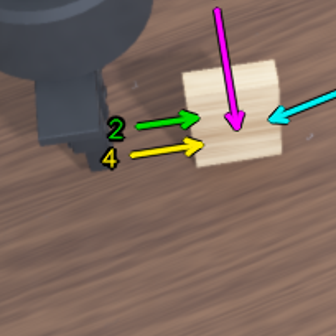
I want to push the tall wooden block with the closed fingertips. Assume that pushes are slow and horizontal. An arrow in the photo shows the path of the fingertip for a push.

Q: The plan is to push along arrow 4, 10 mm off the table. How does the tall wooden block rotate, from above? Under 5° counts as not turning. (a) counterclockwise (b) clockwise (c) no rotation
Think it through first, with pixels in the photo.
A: The push goes from (132, 155) to (200, 144).
In the photo, it goes mostly right.
The center of mass is at (234, 115). Projected to the push's height, it's at (236, 139).
The push's line passes through the center of mass.
Pushing right, through the center of mass, slides it with almost no turn.
Answer: c
